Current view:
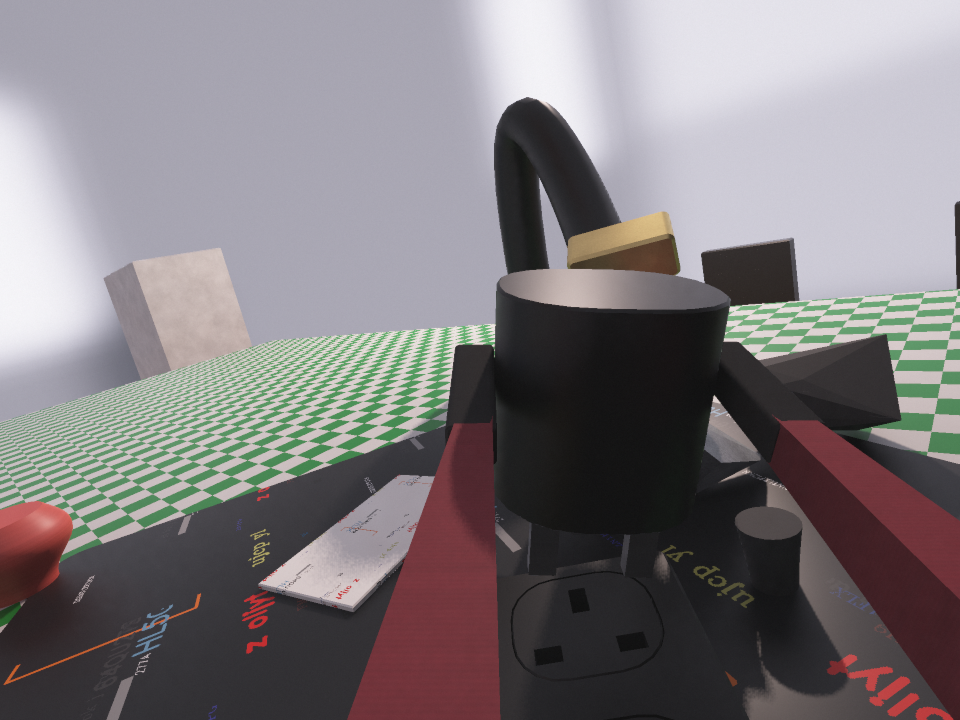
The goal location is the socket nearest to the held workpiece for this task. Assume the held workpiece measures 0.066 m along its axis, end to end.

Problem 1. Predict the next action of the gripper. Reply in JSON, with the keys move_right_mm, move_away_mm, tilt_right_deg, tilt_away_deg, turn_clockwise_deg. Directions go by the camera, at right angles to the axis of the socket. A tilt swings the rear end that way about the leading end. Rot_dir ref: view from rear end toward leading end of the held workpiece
{"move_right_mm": -3.4, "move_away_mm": 6.0, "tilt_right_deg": -14, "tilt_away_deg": 1, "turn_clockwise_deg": 0}
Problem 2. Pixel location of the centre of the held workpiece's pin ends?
(581, 544)
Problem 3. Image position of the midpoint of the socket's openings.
(583, 620)
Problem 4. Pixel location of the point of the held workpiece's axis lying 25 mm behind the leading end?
(590, 456)
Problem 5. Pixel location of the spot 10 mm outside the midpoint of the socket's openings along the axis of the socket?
(577, 591)
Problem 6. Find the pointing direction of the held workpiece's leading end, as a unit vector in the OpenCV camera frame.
[-0.02, 0.94, 0.33]
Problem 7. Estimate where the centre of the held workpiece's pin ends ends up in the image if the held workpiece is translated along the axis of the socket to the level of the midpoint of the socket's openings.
(599, 635)
